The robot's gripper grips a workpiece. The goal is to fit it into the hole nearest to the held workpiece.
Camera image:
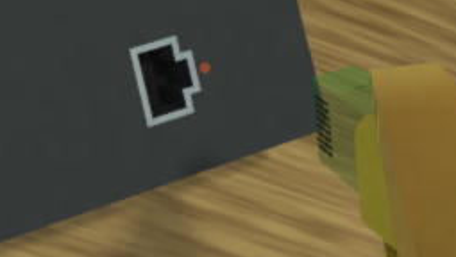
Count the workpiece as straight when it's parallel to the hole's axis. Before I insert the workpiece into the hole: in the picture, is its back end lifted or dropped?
Dropped
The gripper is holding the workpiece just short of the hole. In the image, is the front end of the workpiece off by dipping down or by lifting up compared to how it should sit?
up
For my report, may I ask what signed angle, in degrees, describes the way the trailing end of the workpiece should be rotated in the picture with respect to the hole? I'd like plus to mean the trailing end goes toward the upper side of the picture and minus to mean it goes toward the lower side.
+17°
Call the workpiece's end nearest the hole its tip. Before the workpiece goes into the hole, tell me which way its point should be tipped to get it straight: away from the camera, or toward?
Away
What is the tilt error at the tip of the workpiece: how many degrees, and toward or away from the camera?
8° toward the camera
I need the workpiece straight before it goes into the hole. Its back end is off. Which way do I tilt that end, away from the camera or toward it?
Toward the camera.
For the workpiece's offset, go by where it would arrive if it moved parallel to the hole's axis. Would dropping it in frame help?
No
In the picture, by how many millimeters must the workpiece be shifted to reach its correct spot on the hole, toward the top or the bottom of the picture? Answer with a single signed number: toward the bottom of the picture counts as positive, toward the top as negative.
-1.1 mm
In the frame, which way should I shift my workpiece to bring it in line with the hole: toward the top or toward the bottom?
top
